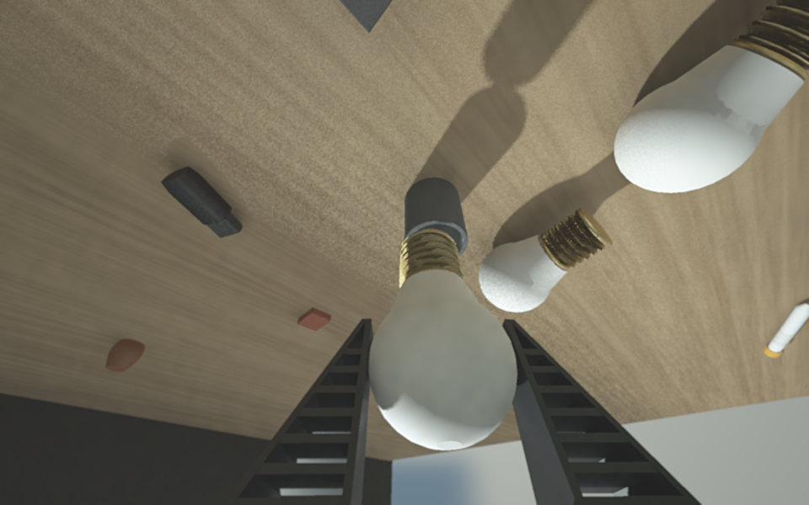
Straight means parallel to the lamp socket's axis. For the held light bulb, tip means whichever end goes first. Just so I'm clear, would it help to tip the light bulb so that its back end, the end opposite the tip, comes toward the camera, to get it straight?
No
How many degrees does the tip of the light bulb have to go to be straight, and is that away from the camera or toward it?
6°, toward the camera
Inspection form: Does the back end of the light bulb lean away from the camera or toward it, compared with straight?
The back end leans 6° toward the camera.
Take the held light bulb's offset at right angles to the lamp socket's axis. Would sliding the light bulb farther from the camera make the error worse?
No
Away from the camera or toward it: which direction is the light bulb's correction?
Away from the camera.
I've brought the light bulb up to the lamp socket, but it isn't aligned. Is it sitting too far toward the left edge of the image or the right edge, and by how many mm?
The left edge, 3.9 mm
